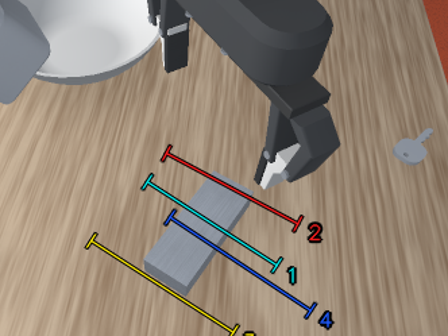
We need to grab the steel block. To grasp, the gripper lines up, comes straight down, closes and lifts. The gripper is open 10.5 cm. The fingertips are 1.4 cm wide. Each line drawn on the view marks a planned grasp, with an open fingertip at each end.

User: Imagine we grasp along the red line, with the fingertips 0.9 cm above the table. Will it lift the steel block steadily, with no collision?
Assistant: Yes.
